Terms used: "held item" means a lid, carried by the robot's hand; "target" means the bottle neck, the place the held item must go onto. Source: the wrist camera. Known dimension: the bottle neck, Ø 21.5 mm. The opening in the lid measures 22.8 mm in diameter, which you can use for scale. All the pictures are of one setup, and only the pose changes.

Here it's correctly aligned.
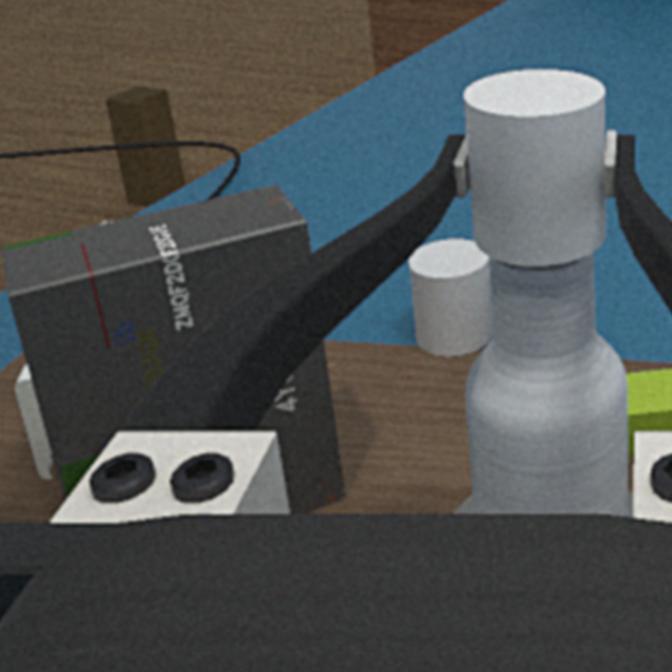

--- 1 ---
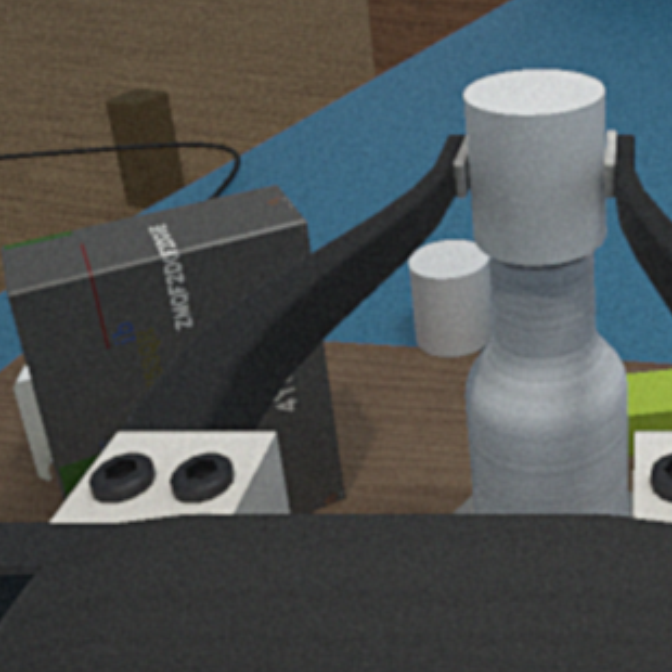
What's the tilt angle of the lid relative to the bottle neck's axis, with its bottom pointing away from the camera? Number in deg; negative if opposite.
0
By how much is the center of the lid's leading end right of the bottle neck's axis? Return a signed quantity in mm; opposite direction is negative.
0
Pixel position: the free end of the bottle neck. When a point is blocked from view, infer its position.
(541, 245)

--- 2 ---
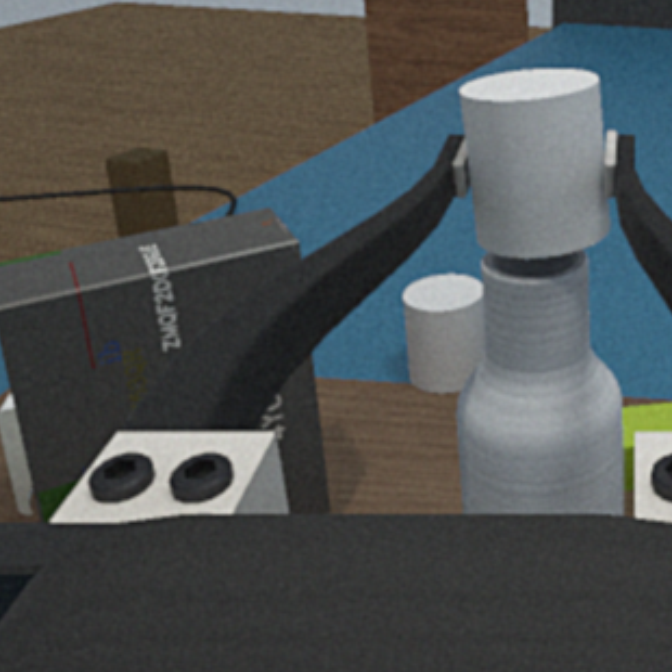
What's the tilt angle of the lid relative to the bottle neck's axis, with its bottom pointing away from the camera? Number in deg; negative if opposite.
-3
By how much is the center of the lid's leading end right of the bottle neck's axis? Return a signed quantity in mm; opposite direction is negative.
+2
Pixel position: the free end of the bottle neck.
(534, 257)

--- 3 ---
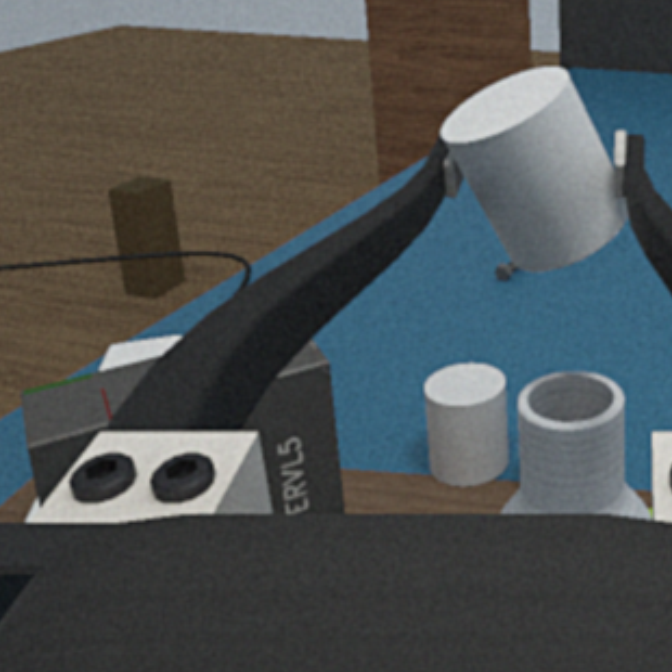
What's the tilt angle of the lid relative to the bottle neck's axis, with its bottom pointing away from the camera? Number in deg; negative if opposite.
+8
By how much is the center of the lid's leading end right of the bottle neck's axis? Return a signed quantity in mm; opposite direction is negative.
+1
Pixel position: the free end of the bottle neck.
(570, 397)

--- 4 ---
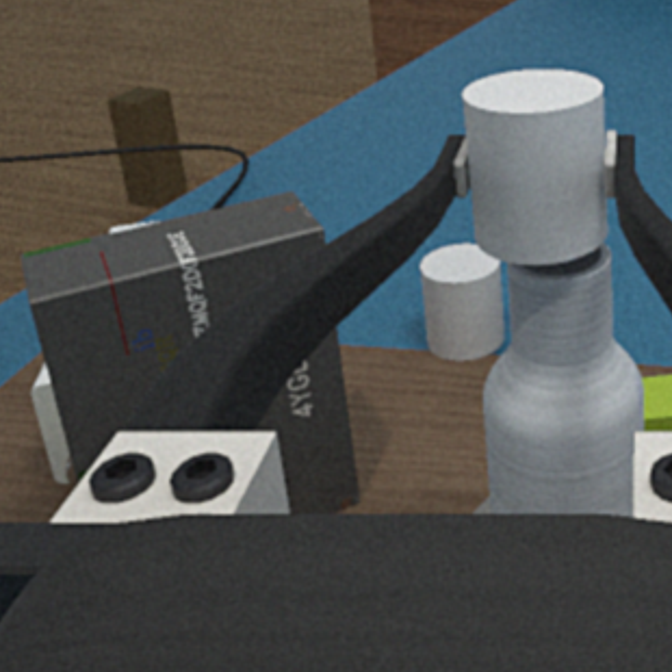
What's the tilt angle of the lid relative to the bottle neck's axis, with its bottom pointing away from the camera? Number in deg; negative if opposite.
-1
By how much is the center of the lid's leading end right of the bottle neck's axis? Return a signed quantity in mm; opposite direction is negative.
-3
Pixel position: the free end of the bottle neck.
(559, 254)

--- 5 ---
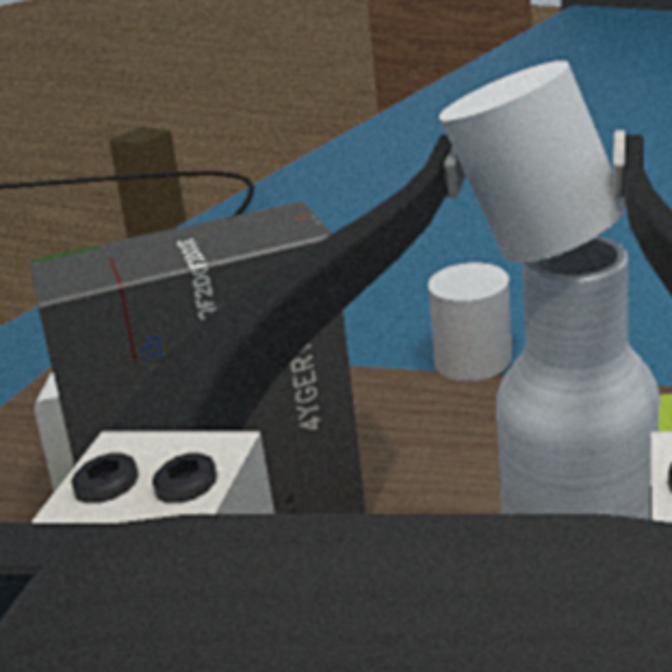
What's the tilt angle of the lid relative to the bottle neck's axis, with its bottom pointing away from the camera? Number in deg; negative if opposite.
-4
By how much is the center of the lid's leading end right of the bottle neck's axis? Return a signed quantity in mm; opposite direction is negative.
-2
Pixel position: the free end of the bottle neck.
(574, 255)

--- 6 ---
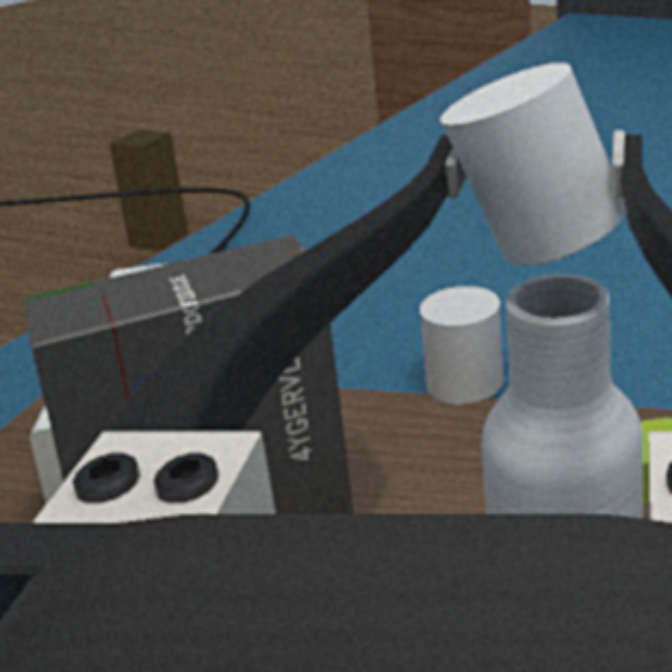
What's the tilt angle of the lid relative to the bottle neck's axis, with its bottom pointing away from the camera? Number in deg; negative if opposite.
-2
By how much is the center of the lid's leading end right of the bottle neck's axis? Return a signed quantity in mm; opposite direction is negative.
+2
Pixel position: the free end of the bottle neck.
(557, 296)

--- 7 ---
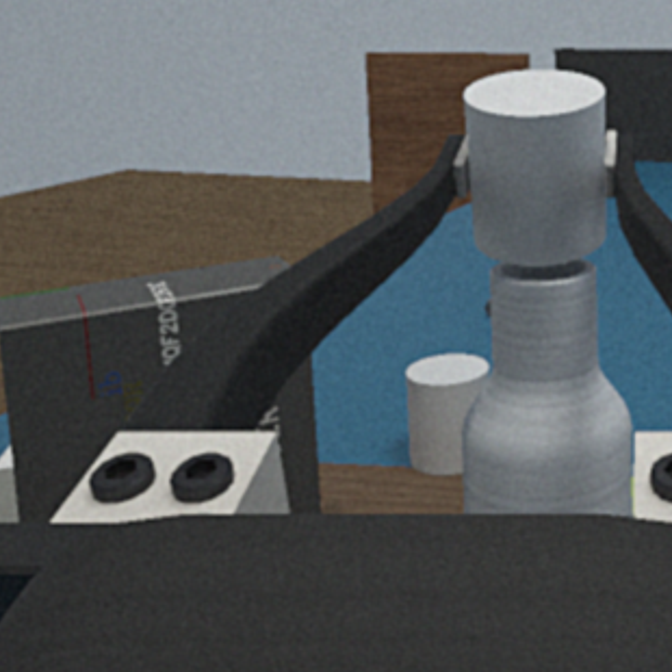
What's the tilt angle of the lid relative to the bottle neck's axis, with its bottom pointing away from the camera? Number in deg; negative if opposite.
+14
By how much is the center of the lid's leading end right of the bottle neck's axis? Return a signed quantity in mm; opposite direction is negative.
0
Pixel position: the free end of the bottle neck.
(543, 267)
